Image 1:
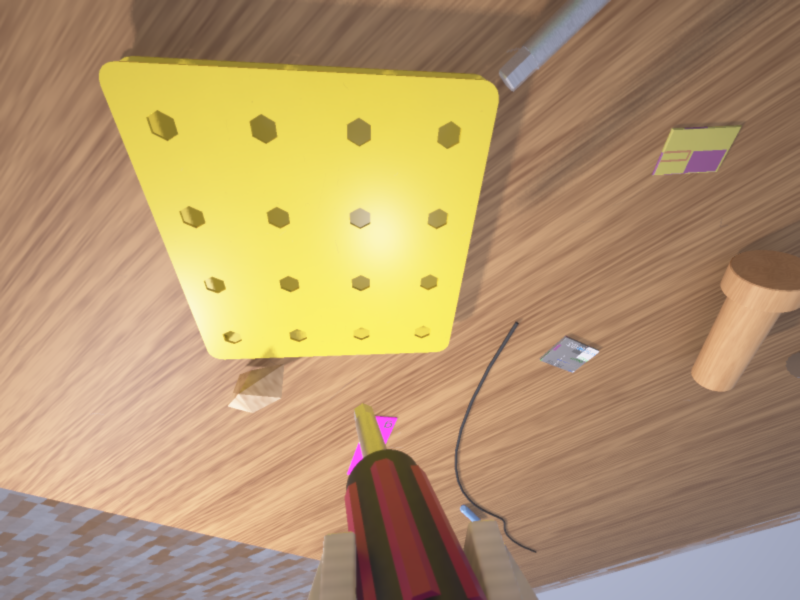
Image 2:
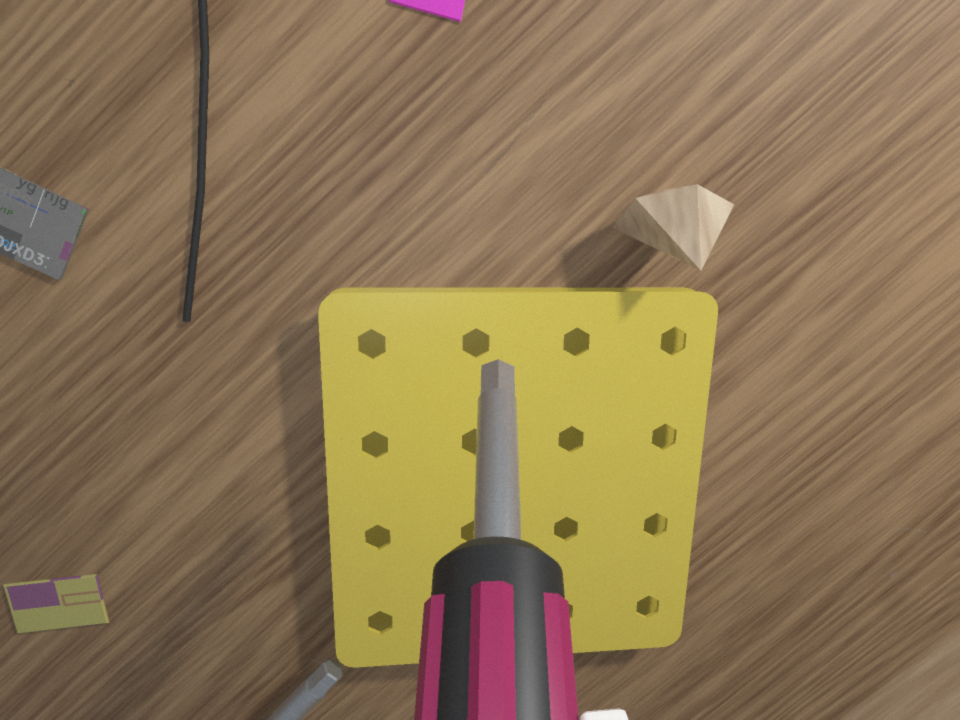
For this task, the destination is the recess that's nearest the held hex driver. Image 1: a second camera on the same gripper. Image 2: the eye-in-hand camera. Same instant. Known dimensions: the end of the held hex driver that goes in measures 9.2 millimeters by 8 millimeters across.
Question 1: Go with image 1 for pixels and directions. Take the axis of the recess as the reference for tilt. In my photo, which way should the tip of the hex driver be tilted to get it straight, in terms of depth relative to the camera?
Toward the camera
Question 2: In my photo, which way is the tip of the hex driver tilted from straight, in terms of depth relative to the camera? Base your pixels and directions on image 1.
Away from the camera
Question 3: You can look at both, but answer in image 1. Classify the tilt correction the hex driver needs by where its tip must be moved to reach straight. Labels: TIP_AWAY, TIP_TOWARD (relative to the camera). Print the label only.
TIP_TOWARD
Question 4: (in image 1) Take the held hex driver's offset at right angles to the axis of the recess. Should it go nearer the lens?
Yes
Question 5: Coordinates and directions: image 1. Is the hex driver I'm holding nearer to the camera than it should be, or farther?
It's farther than it should be.
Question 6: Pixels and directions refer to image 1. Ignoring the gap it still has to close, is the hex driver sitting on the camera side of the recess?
No
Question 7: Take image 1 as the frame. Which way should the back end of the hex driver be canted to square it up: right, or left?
It should be canted left.
